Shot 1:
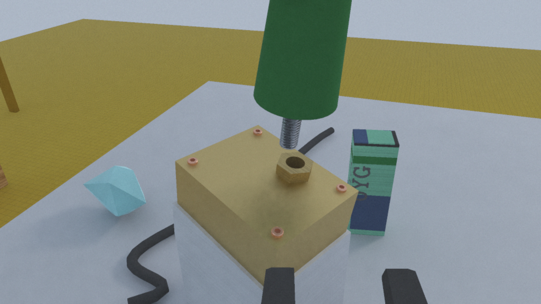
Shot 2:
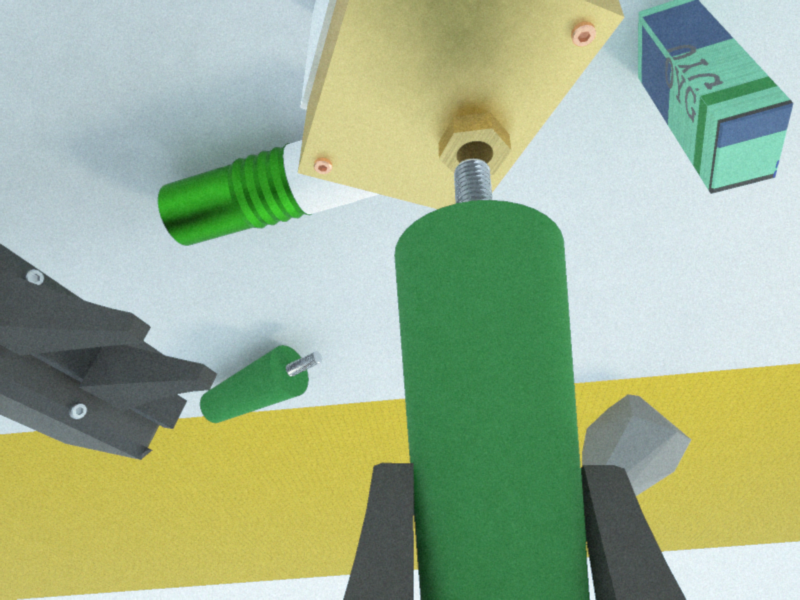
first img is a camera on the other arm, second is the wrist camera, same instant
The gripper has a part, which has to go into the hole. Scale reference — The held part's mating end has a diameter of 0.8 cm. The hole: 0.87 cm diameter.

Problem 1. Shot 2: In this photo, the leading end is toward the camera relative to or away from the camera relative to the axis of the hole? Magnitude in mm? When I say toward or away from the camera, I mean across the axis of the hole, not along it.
toward, 4.2 mm
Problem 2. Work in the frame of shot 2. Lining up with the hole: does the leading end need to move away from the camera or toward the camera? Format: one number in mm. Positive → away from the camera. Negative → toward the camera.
4.2
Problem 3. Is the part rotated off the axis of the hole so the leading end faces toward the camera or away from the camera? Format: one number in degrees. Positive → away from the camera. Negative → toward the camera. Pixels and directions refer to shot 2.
0
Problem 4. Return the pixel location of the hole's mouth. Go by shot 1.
(295, 162)
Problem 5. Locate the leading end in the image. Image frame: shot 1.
(288, 144)
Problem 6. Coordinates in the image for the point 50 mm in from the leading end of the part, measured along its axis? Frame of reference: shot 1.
(306, 30)
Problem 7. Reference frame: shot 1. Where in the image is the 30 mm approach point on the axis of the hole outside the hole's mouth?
(305, 103)
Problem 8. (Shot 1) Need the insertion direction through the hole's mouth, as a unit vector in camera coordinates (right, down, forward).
[-0.10, 0.80, 0.59]
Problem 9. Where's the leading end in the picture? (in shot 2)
(471, 170)
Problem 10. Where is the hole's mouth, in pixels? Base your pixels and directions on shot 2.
(474, 154)
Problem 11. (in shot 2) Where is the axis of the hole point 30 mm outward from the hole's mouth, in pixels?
(483, 259)
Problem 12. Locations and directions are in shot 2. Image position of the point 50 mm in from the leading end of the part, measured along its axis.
(487, 382)
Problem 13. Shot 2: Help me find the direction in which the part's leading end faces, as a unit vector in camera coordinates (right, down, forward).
[0.01, -0.85, 0.52]
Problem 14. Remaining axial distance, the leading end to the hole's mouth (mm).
9.0 mm
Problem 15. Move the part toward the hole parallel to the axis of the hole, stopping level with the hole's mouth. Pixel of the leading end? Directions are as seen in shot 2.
(469, 141)
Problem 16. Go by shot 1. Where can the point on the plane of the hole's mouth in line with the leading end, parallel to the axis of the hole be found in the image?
(285, 161)
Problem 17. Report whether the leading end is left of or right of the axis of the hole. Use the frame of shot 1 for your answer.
left
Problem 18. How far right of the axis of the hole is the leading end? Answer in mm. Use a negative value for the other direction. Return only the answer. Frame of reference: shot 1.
-4.3
